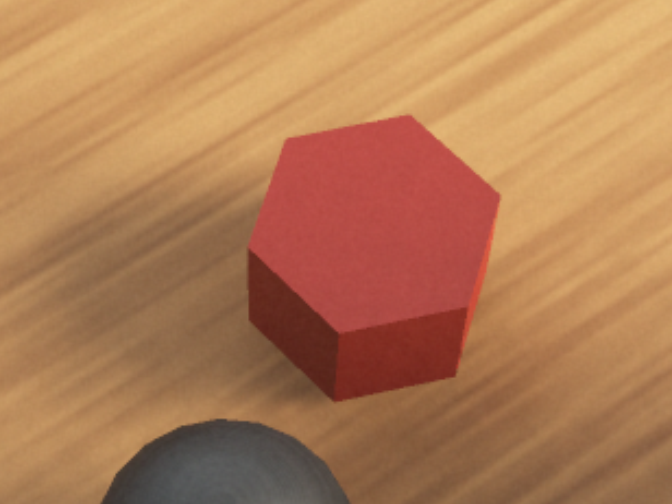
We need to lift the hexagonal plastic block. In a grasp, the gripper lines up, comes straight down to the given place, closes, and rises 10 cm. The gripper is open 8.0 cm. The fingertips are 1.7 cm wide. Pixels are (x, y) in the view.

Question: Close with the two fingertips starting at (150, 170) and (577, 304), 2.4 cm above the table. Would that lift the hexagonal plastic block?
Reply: Yes.
